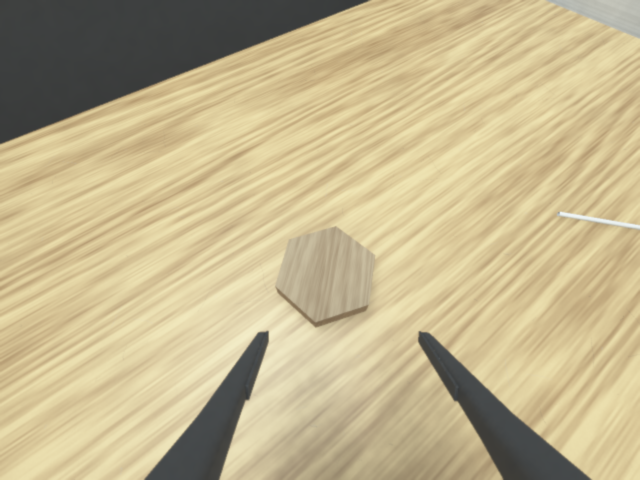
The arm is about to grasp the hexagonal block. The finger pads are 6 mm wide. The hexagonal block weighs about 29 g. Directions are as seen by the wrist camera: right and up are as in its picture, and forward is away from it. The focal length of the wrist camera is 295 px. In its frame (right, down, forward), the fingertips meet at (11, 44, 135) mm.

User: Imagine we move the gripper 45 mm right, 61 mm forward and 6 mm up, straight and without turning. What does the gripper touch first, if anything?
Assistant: The hexagonal block

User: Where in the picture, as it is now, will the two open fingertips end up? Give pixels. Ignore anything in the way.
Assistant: (352, 296) and (454, 296)

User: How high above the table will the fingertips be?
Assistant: 9 mm

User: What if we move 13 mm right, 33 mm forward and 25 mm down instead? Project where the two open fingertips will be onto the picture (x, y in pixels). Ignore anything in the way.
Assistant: (302, 361) and (422, 361)

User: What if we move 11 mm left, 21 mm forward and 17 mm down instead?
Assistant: (255, 354) and (384, 355)
